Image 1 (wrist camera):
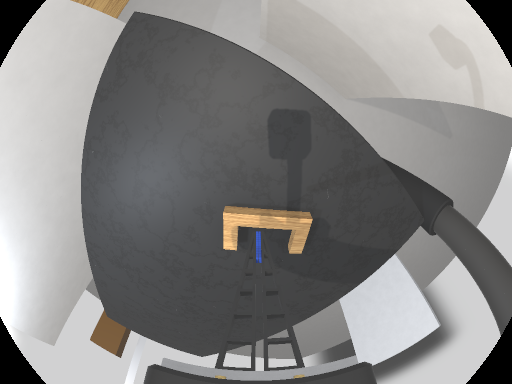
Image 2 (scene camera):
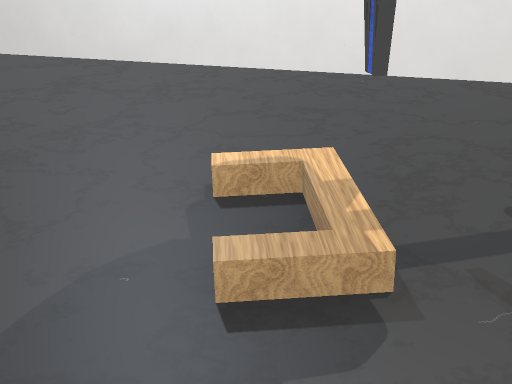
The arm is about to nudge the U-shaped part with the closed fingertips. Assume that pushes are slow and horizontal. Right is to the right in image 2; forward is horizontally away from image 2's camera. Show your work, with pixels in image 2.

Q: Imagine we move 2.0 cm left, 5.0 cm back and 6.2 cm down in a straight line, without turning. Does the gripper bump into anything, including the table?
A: Path of the gripper's tip: [376, 73] to [337, 268]
Height above the table: 6.0 cm to -0.2 cm
After 6.0 cm, a finger hits the U-shaped part at [356, 212].
Answer: Yes
